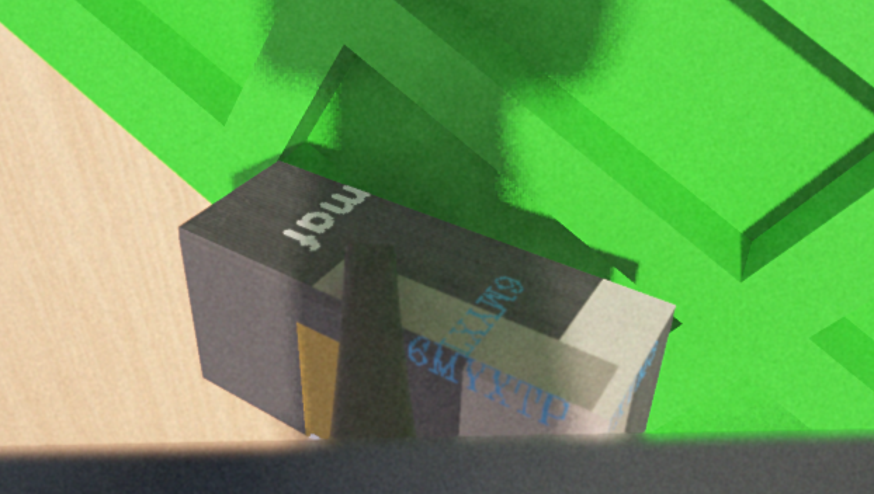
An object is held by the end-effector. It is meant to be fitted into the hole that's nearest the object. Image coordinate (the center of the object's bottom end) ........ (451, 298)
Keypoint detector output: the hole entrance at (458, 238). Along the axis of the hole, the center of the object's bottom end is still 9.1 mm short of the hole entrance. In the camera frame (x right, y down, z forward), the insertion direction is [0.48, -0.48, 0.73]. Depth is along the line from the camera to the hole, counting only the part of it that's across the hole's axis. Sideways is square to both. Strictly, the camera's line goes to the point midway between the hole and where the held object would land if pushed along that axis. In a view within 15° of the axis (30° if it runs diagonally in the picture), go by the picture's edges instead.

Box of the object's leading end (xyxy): [289, 165, 668, 448]
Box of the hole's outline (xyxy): [273, 43, 682, 410]
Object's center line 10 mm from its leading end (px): (409, 343)
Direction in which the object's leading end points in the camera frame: [0.56, -0.45, 0.69]
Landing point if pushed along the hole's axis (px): (478, 260)
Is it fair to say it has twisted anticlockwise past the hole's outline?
Yes
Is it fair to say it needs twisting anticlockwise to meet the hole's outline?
No
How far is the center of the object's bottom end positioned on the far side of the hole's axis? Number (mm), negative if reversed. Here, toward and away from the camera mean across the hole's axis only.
1.1
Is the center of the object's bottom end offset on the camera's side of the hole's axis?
No
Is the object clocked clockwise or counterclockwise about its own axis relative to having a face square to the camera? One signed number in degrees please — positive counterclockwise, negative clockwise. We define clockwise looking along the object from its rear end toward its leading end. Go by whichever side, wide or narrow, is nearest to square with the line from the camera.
29.3
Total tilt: 5.8°
